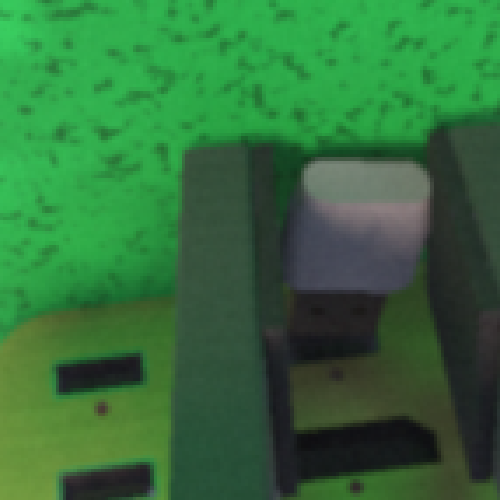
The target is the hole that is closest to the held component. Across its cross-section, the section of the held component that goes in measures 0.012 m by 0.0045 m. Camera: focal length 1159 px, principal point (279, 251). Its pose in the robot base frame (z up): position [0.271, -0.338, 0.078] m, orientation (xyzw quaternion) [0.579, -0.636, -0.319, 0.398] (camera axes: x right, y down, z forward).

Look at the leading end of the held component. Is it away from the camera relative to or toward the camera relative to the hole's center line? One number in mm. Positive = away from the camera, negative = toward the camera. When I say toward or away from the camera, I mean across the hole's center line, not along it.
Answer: 0
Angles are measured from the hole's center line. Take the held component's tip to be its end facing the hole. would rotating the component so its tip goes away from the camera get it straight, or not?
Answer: yes
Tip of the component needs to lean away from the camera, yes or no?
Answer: Yes
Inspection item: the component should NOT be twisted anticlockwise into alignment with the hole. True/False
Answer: False
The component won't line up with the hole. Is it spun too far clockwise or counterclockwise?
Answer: It's spun 4.0° too far clockwise.
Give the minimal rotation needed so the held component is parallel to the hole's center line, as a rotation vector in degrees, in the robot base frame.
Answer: [0, -7, 9]
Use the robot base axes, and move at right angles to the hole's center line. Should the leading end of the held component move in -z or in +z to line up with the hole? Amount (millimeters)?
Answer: 0 mm
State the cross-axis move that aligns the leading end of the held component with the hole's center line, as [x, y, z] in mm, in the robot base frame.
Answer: [0.0, 0.0, -0.1]
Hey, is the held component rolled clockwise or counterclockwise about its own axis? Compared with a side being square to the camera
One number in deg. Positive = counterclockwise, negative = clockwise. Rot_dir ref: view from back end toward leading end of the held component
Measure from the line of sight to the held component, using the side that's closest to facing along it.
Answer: +18.0
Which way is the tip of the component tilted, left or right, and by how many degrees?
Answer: Left, 8.2 degrees
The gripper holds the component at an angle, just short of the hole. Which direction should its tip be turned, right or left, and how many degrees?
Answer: Right, 8.2 degrees
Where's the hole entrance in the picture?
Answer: (330, 340)
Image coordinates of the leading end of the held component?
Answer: (330, 321)
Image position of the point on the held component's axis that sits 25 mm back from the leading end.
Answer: (361, 204)
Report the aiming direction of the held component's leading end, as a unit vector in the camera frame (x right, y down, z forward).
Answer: [-0.11, 0.60, 0.80]
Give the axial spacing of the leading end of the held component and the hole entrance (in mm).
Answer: 7 mm
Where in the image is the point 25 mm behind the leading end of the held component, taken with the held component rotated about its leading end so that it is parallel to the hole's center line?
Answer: (330, 229)
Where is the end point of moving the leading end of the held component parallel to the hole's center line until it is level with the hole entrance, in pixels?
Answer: (330, 341)
